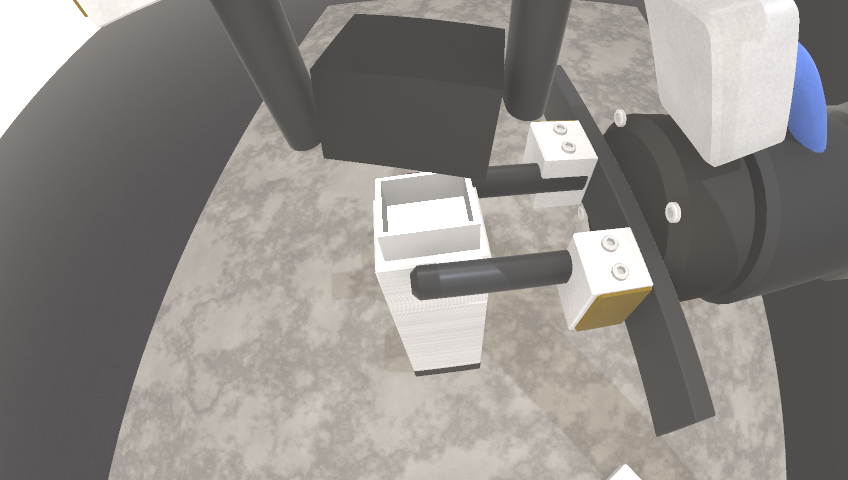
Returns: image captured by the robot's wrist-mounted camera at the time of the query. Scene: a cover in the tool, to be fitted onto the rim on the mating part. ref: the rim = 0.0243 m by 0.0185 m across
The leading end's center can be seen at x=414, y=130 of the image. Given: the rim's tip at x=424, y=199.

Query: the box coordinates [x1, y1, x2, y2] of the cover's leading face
[323, 91, 491, 182]
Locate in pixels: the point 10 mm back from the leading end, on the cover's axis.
x=415, y=86
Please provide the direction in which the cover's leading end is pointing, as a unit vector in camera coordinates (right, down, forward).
[-0.04, 0.60, 0.80]
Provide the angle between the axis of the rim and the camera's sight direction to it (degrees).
40 deg
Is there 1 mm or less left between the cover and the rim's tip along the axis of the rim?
No
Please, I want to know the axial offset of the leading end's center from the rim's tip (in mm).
25.1 mm
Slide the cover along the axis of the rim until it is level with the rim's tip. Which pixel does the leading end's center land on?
x=425, y=209
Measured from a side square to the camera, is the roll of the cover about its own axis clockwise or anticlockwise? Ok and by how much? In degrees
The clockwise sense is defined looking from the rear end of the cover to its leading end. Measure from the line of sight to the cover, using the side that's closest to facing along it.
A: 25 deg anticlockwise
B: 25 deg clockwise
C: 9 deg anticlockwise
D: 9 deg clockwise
D
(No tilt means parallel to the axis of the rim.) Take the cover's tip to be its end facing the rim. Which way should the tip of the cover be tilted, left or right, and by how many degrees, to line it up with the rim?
Right, 8 degrees
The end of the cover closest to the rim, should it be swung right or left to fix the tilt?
It should be swung right.
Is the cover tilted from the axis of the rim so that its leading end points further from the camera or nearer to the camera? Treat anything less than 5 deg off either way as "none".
none
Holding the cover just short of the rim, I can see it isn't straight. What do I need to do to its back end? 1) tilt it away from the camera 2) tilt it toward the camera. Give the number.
2
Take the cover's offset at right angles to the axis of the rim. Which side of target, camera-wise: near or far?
Near.
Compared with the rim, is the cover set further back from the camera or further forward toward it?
Further forward
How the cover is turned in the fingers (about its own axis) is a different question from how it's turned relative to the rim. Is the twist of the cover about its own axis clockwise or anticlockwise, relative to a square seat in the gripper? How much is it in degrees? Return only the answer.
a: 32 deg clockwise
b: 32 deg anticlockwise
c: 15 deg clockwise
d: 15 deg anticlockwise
c
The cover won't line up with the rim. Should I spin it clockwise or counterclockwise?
Spin it 15° counterclockwise.
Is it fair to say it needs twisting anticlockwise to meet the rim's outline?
Yes
